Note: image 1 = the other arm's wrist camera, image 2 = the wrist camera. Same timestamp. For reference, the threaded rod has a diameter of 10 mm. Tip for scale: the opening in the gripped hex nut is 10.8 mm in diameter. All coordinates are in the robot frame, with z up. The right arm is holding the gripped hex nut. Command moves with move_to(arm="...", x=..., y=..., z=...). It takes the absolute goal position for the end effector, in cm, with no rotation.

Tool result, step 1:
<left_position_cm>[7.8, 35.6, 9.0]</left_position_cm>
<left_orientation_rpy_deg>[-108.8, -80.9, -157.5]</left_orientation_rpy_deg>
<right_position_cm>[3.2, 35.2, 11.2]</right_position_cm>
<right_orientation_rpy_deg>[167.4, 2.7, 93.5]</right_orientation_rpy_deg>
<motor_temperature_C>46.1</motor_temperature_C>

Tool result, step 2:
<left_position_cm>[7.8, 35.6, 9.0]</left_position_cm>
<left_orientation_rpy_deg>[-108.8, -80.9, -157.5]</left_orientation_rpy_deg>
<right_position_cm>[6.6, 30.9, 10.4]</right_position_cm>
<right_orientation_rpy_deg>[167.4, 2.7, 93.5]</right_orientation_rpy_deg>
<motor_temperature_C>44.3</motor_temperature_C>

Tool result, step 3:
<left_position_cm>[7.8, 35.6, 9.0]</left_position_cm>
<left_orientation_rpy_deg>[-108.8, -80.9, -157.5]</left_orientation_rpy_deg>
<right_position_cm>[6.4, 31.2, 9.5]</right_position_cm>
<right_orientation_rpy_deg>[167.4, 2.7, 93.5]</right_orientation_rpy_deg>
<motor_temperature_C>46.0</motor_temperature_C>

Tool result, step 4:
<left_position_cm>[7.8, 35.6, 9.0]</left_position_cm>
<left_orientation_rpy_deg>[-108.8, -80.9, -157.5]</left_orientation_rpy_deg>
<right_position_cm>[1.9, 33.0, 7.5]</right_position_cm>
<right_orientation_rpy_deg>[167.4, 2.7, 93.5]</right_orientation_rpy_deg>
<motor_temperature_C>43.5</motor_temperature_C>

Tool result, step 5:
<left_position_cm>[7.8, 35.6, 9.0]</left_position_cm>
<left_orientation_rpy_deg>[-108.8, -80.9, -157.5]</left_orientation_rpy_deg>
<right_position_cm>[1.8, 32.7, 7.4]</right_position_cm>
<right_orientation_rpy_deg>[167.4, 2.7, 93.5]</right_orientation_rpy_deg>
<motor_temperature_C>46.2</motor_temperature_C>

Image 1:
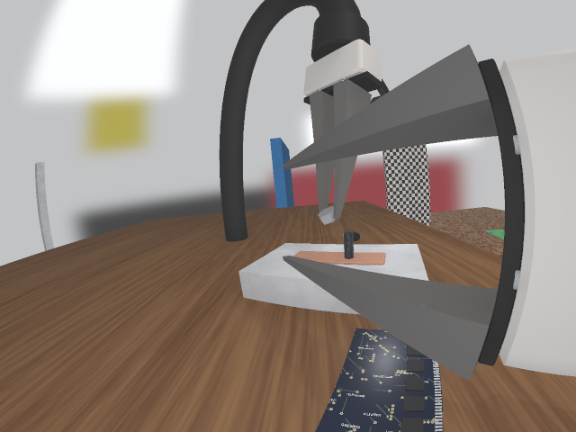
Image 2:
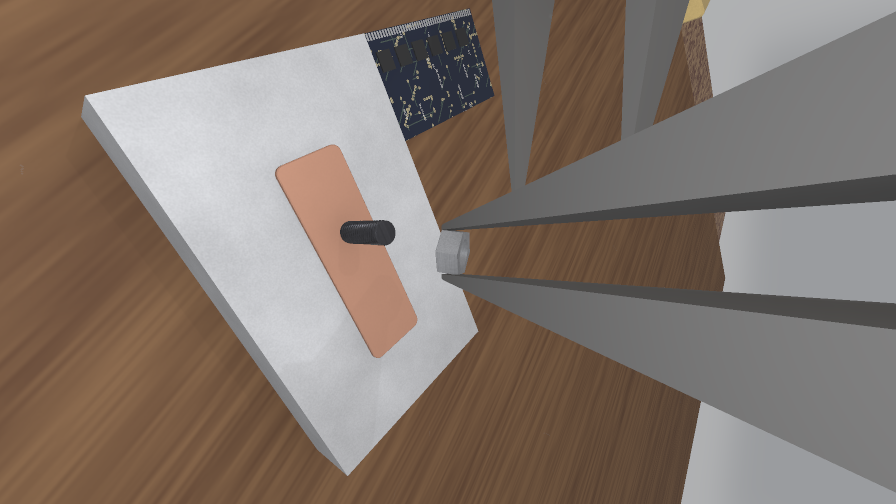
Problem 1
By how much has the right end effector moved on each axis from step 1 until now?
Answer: [-1.4, -2.5, -3.8]

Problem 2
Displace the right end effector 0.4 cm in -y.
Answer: move_to(arm="right", x=1.8, y=32.3, z=7.4)
